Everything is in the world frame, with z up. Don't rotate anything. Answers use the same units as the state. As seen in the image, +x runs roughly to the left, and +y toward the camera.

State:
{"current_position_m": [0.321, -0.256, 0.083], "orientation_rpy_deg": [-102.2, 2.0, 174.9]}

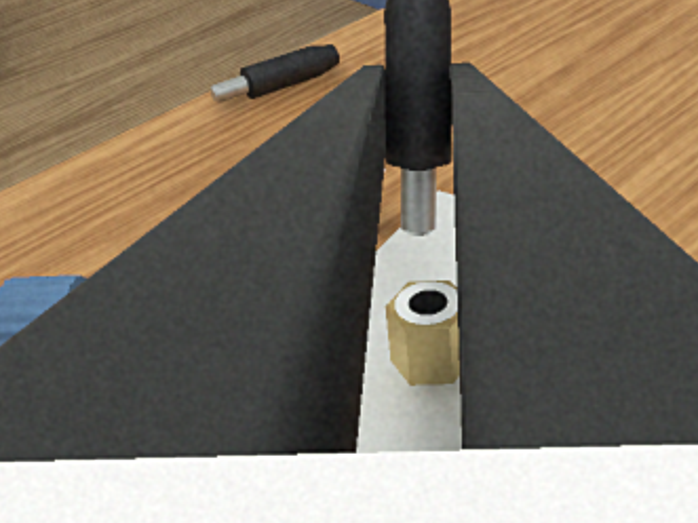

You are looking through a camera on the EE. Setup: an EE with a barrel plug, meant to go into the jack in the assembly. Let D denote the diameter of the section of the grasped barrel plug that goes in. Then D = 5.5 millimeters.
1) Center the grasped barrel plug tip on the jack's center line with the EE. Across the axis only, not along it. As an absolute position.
[0.321, -0.250, 0.083]
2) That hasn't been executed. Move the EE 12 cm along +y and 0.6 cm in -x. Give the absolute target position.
[0.315, -0.136, 0.083]
